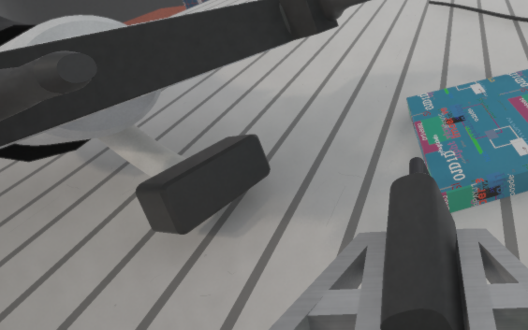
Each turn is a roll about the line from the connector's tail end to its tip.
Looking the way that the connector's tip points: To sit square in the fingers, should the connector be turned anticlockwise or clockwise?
Clockwise

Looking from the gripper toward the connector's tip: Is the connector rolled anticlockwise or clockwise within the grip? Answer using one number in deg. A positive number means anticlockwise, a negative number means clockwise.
19

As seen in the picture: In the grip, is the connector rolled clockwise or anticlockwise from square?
Anticlockwise
